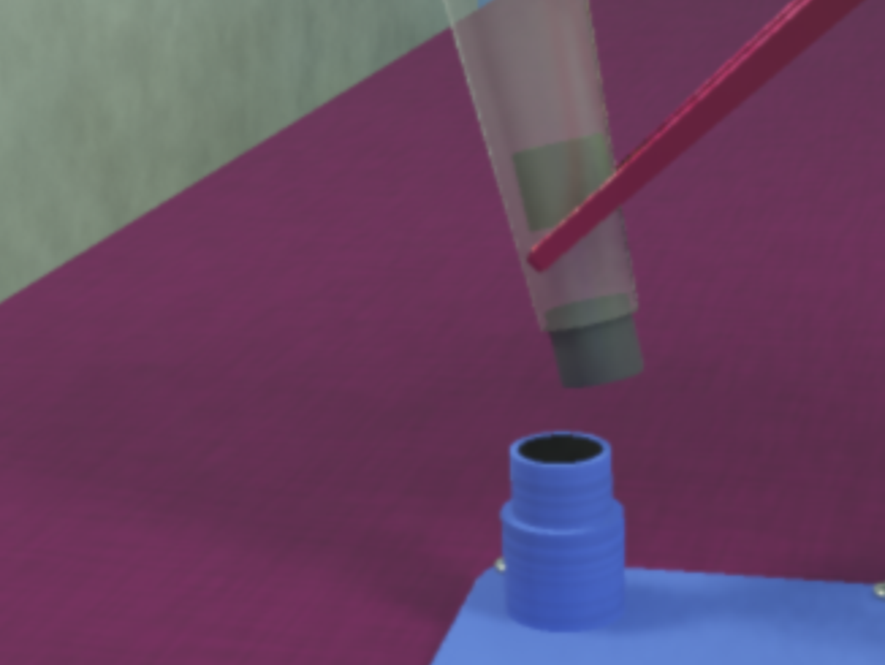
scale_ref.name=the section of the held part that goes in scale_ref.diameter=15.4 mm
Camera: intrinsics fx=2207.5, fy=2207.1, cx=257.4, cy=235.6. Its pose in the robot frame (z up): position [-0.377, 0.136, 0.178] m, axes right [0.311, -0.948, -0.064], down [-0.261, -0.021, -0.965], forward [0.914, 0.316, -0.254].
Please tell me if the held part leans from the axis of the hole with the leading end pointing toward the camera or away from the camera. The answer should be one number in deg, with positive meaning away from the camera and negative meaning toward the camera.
-11

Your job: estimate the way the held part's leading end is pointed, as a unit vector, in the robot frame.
[-0.15, -0.23, -0.96]

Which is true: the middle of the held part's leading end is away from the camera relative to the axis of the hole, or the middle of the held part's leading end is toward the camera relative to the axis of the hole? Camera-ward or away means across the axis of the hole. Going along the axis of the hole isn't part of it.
away

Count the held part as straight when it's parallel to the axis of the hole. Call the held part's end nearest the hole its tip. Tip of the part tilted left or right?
Right

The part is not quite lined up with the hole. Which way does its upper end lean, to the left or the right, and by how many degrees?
To the left, 11°

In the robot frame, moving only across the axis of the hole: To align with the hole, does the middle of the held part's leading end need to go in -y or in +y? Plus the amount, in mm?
7.4 mm +y

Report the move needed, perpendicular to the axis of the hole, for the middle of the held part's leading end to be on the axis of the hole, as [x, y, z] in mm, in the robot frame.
[-4.2, 7.4, 0.0]

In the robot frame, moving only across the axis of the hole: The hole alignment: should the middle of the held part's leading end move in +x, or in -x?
-x
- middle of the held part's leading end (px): (603, 378)
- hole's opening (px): (560, 449)
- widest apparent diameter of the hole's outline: 86 px
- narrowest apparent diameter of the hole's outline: 30 px
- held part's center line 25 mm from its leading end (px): (572, 244)
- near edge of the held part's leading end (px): (602, 384)
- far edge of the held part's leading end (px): (604, 373)
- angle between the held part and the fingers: 61 degrees
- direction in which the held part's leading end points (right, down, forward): [0.23, 0.97, 0.03]
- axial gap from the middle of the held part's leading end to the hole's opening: 12.4 mm
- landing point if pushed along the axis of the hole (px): (604, 443)
